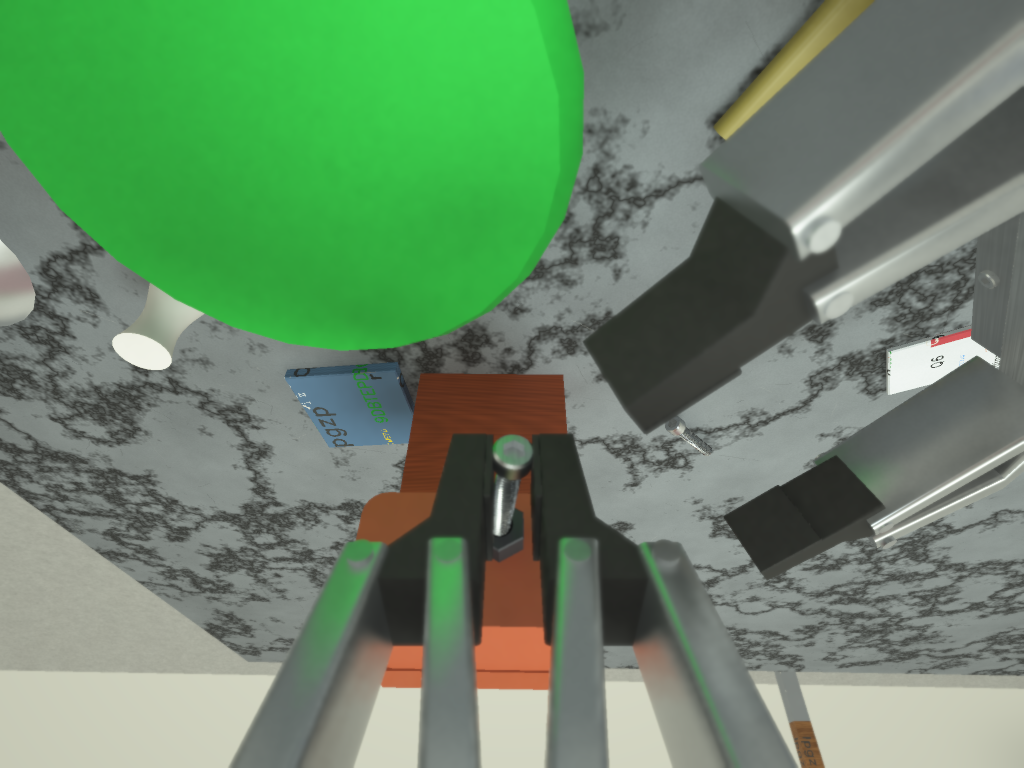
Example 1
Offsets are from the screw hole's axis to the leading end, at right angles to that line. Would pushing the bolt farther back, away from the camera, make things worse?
No
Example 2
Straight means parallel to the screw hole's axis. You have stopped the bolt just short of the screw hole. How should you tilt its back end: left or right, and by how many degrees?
Left, 7°
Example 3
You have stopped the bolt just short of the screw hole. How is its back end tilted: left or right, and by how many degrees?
Right, 7°
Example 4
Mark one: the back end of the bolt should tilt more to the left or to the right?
left
